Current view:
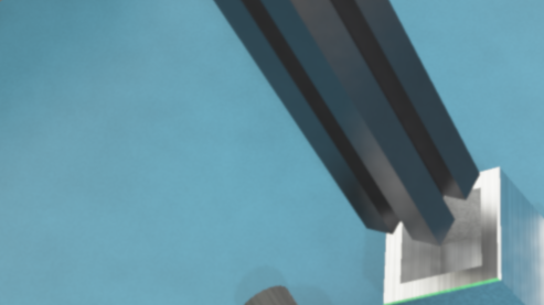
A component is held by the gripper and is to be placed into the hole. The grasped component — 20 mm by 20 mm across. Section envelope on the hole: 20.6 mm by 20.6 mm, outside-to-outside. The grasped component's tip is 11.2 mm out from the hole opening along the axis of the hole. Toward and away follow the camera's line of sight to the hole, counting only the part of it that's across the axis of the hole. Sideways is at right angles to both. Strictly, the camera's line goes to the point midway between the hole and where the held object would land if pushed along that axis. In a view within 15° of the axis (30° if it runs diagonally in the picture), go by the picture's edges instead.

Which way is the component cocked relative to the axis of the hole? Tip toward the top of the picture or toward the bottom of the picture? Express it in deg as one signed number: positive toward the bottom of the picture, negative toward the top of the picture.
9.6
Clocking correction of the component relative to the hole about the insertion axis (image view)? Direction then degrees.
CCW 24.9 deg
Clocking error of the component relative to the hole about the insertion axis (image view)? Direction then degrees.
CW 24.9 deg
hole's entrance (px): (440, 235)
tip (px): (423, 201)
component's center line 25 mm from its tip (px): (380, 130)
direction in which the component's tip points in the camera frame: [0.37, 0.57, 0.73]
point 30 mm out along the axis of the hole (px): (375, 171)
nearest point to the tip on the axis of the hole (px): (417, 212)
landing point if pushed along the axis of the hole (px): (446, 224)
